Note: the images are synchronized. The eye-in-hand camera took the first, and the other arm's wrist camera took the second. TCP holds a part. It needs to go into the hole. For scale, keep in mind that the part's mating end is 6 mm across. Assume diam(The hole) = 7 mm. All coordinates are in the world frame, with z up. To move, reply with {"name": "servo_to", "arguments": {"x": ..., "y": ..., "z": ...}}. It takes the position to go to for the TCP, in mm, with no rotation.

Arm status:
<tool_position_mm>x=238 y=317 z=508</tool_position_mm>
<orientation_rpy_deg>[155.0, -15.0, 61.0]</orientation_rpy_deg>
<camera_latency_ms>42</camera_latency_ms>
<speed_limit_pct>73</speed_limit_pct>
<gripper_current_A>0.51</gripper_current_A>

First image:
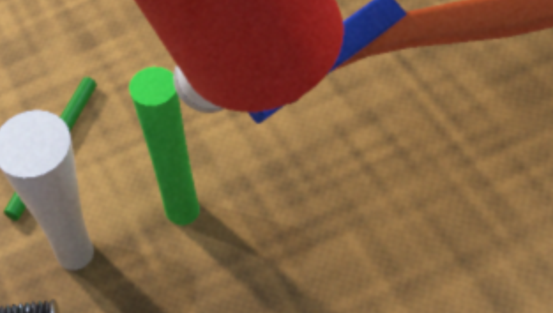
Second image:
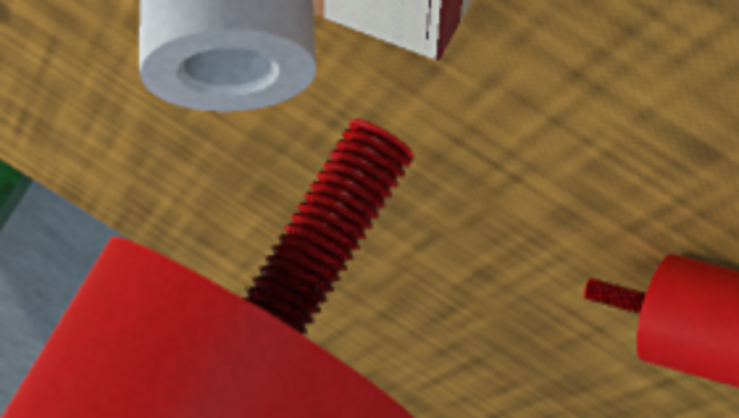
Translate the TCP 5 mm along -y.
{"name": "servo_to", "arguments": {"x": 238, "y": 312, "z": 508}}
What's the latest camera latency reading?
42 ms
